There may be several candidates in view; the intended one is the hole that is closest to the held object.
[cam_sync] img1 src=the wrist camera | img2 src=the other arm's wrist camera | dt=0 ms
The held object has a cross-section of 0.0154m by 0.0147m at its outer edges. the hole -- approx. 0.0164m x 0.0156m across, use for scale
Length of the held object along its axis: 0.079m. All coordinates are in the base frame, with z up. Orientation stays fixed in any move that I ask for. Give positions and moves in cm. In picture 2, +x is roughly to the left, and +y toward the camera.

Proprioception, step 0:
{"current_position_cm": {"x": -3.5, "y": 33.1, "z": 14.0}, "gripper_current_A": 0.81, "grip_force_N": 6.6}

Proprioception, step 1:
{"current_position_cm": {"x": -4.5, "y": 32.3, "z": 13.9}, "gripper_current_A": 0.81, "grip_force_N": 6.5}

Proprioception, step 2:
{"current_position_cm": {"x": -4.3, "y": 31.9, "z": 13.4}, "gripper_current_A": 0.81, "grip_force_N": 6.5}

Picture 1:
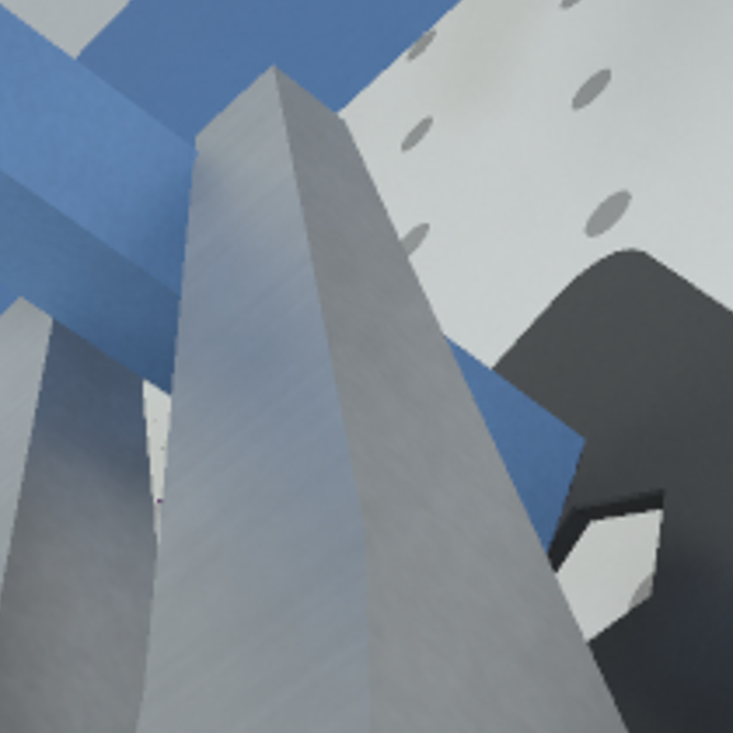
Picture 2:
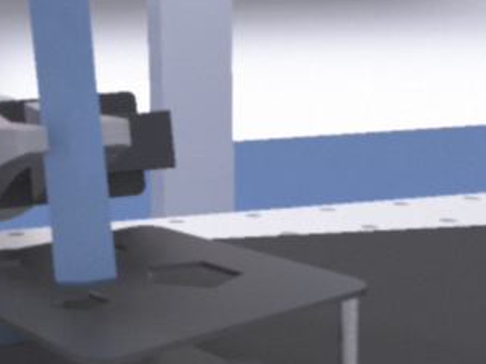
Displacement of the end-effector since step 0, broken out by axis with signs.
{"x": -0.8, "y": -1.2, "z": -0.6}

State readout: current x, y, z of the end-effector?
{"x": -4.3, "y": 31.9, "z": 13.4}

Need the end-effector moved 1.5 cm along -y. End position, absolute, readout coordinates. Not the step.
{"x": -4.3, "y": 30.4, "z": 13.4}
